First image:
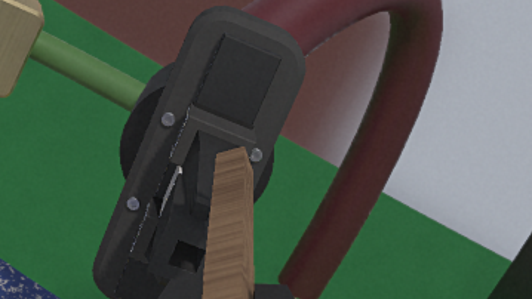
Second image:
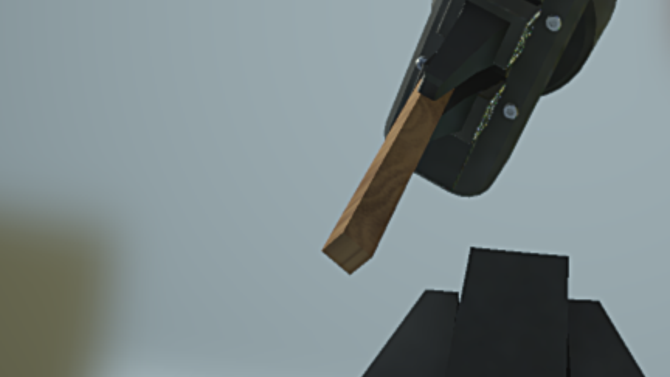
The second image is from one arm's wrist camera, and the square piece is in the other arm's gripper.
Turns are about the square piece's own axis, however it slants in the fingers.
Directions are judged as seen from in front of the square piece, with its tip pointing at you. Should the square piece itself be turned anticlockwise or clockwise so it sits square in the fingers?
Anticlockwise
